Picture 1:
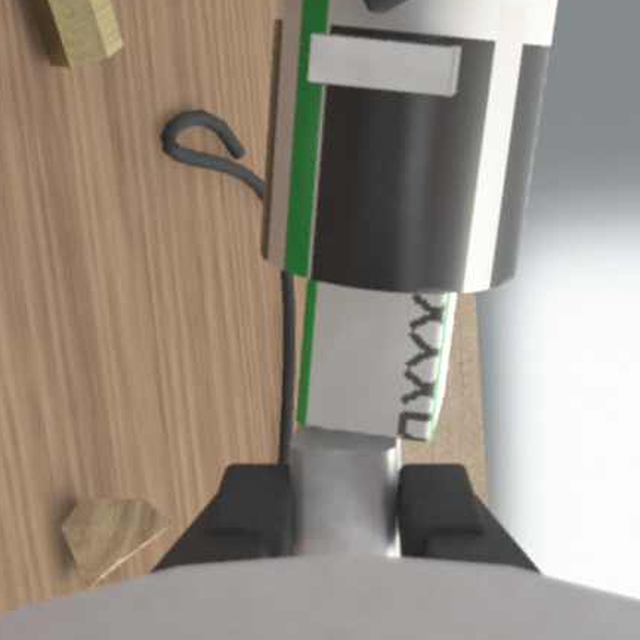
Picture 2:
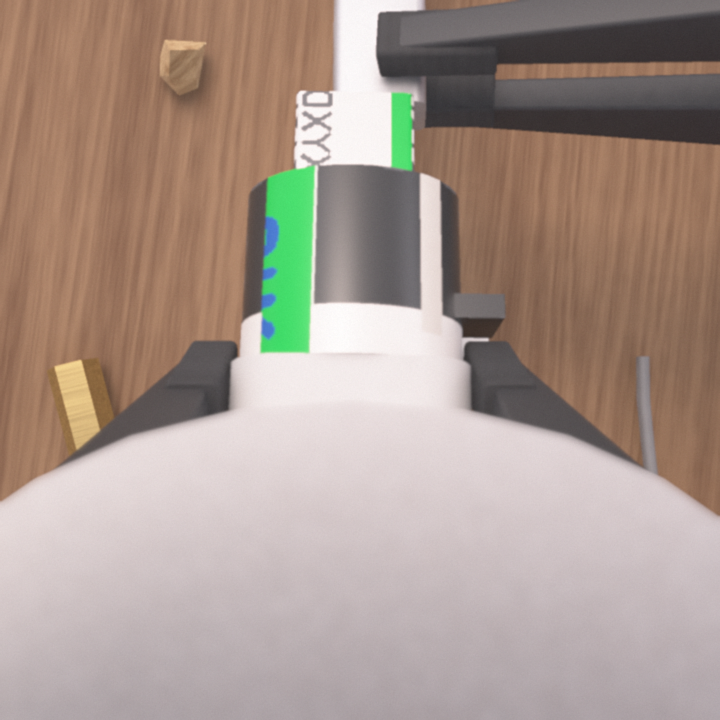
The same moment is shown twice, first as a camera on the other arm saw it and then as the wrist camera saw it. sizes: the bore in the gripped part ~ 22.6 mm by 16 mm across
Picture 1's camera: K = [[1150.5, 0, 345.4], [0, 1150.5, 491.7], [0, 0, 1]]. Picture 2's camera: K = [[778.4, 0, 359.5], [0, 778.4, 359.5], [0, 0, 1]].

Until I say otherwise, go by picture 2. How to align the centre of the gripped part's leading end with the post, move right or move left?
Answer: right

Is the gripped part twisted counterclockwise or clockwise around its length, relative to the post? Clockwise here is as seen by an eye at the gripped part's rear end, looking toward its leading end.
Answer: clockwise

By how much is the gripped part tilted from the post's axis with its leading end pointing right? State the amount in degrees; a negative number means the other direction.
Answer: 0

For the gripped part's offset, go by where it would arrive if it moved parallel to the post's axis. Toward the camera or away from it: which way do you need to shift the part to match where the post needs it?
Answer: Away

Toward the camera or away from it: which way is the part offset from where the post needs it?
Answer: Toward

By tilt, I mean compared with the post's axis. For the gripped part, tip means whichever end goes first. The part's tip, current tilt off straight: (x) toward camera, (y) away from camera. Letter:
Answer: y
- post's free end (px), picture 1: (347, 425)
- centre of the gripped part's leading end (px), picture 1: (373, 406)
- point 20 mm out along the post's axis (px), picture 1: (347, 284)
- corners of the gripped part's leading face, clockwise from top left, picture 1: (325, 375), (444, 391), (430, 443), (293, 425)
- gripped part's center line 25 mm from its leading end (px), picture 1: (391, 233)
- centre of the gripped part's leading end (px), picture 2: (355, 115)
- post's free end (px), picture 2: (379, 117)
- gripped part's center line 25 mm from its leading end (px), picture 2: (353, 217)
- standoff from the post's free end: 1 mm
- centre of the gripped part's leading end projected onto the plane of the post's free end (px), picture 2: (355, 110)
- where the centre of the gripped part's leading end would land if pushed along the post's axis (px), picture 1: (373, 414)

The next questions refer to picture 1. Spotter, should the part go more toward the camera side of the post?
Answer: Yes

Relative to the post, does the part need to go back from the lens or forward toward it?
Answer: Forward toward the lens, 5 mm.
